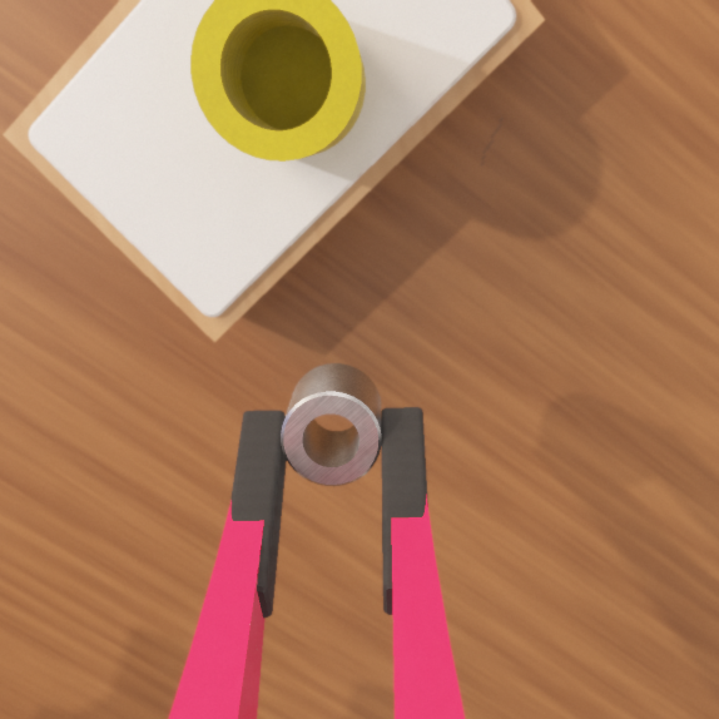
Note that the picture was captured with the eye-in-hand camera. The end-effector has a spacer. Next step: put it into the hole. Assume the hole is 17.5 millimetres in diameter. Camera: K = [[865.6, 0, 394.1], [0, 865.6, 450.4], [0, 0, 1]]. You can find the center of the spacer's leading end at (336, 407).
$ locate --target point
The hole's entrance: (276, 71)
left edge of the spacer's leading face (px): (291, 407)
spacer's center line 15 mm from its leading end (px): (331, 436)
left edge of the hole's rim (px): (220, 71)
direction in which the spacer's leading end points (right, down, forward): [-0.01, -0.35, 0.94]

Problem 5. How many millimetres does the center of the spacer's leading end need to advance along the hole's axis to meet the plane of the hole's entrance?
Unclear when looking along the axis: about 1 to 17 mm. A look from the side would settle it.

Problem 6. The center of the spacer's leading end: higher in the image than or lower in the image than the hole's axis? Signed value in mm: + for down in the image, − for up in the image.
53.9

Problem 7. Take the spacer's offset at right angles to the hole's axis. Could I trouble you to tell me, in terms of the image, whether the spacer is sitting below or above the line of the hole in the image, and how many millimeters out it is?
Below, 53.9 mm

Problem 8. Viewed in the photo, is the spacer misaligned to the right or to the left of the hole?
Right

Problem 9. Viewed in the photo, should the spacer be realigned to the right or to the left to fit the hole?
Left

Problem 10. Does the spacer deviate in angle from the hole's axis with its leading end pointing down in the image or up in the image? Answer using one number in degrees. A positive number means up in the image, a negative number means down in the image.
1
